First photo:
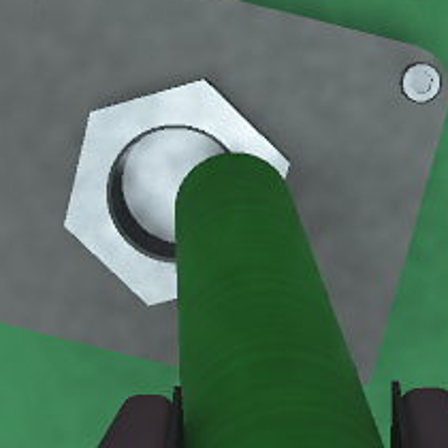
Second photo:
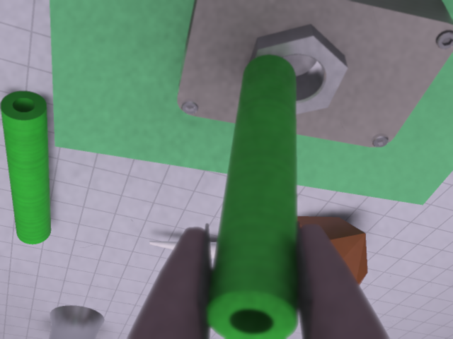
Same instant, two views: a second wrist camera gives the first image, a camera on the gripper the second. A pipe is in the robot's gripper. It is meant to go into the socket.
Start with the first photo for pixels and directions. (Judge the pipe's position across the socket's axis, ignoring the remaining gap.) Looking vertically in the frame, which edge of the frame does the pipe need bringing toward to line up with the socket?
The top edge

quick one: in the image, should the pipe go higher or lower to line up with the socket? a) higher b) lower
a

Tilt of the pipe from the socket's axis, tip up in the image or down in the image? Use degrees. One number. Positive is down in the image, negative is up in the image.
-9

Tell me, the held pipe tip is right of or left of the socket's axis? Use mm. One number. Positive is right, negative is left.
9

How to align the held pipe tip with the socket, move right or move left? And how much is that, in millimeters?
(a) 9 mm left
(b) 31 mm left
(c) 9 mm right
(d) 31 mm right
a

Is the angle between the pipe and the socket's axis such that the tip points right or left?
left

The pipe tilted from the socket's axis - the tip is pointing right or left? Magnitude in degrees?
left, 5°
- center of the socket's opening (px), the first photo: [175, 194]
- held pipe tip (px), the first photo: [233, 209]
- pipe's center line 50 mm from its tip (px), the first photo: [256, 328]
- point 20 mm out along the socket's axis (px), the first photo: [164, 211]
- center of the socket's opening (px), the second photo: [294, 80]
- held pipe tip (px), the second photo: [269, 78]
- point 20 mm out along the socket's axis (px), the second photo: [299, 118]
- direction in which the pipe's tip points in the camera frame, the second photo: [0.10, -0.64, 0.76]
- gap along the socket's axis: 2 mm
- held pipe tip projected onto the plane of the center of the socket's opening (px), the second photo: [268, 75]
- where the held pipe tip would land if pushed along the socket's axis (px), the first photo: [233, 208]

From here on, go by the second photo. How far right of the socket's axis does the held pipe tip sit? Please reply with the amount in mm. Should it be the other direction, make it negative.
-9

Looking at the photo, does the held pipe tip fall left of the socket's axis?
yes
